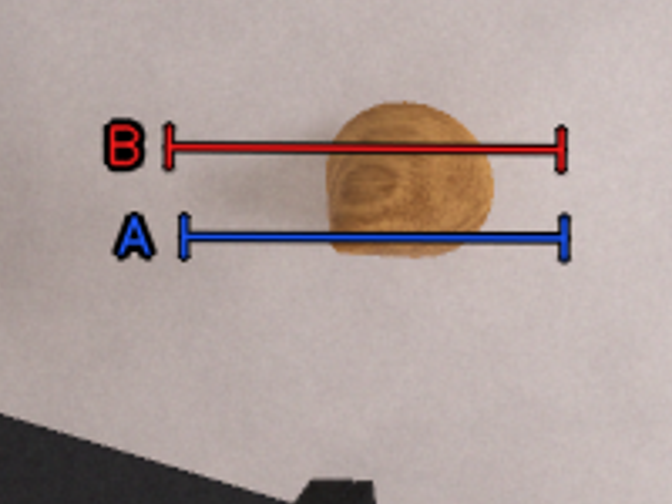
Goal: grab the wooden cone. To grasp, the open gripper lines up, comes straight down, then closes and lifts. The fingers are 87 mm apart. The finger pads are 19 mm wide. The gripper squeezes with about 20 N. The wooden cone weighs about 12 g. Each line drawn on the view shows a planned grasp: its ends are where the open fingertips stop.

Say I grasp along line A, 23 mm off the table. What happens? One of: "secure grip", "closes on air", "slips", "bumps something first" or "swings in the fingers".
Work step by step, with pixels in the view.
Open fingertips: (184, 236) and (564, 238)
Way in: clear.
The fingers overlap it by 17 mm from their tips.
Width at the pads: 19 mm
Once gripped, the pads press on it about 25° from head-on.
Weight: about 12 g
Center of mass: (393, 197), 3 mm horizontally from the middle of where it's gripped
The pads can hold that.
Answer: secure grip
